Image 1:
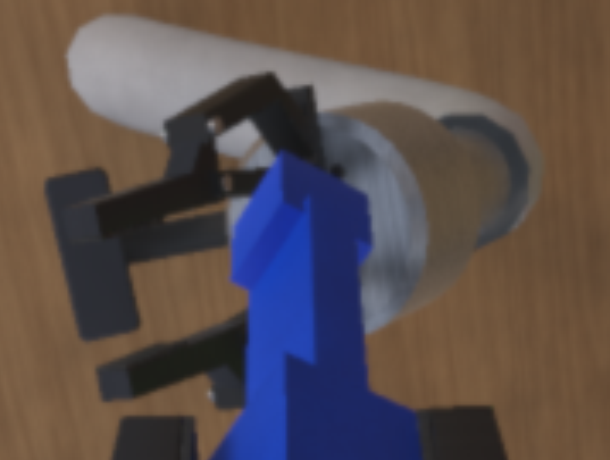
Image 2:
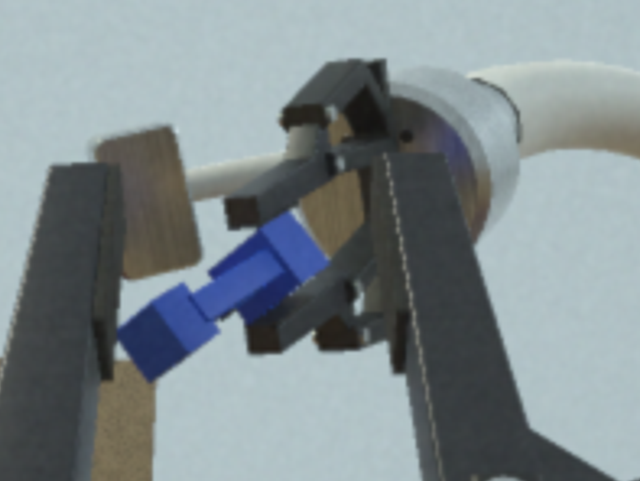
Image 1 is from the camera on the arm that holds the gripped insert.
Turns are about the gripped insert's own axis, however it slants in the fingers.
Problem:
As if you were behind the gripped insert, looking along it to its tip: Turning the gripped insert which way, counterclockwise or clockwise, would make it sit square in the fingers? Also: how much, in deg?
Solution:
Counterclockwise, 32°
